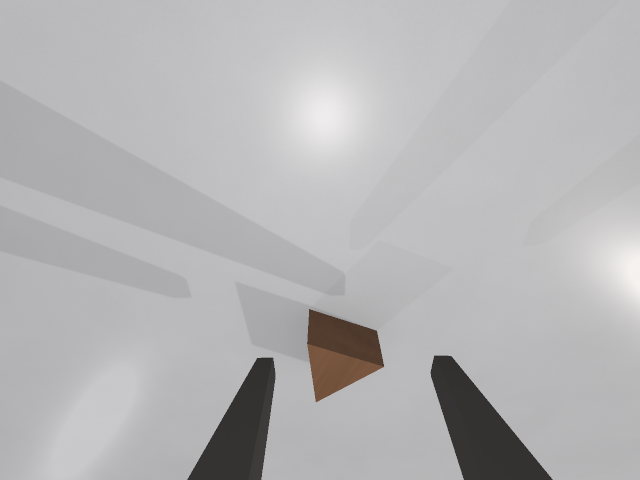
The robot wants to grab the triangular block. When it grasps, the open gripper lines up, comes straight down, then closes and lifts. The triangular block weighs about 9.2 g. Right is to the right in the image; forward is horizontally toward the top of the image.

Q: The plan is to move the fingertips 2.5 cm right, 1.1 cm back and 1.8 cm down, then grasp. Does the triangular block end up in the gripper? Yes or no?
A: No

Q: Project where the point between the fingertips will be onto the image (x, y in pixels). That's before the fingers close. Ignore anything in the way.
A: (398, 350)

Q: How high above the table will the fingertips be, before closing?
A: 0.9 cm
